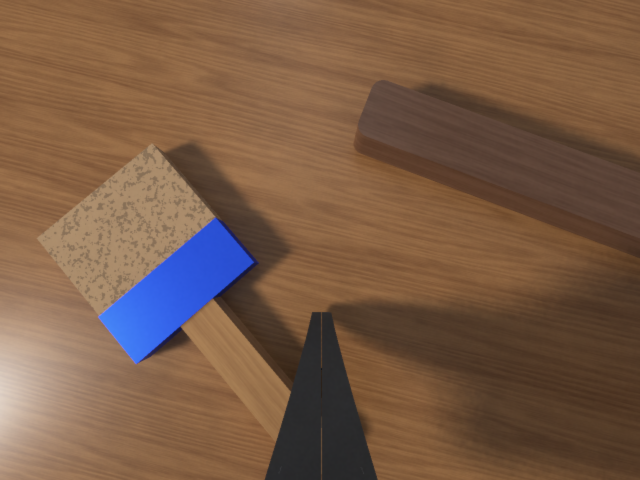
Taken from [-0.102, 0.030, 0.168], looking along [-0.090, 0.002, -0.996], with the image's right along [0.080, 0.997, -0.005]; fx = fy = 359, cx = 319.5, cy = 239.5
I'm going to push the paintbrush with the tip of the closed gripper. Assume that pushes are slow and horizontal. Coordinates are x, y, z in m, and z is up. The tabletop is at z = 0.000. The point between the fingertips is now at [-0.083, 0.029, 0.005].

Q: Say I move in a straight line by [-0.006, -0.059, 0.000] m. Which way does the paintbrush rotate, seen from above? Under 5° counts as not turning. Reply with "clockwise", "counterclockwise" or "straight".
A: clockwise

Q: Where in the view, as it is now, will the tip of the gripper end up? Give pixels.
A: [190, 312]
